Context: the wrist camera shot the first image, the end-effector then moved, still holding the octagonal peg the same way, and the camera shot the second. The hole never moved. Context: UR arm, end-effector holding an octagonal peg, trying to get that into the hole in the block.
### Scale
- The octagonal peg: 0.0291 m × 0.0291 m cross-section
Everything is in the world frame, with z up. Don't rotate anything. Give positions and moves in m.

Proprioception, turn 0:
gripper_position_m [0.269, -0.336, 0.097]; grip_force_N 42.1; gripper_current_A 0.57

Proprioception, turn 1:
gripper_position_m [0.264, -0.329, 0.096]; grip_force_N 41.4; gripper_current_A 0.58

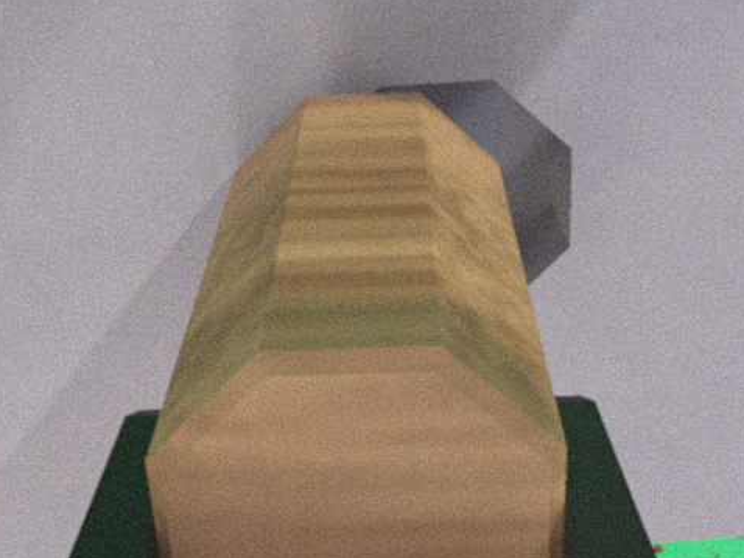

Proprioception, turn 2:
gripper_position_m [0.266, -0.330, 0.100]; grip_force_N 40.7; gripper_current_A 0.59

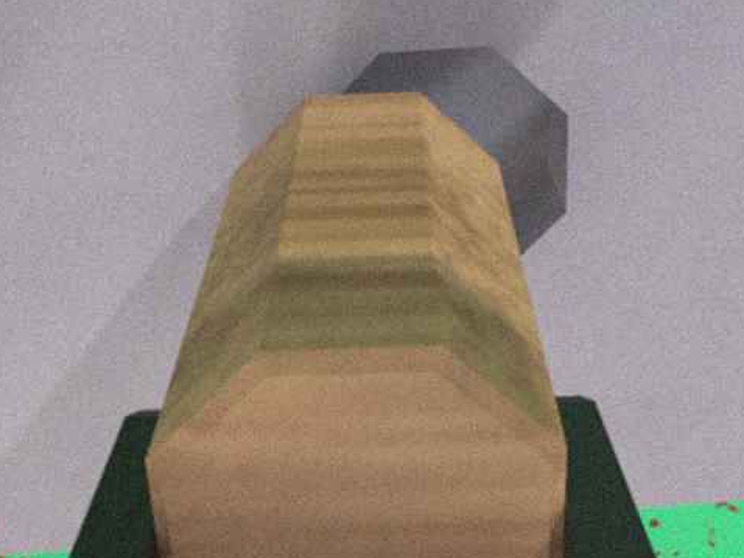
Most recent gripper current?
0.59 A

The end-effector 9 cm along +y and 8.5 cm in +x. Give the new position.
[0.351, -0.240, 0.100]

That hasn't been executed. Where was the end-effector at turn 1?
[0.264, -0.329, 0.096]
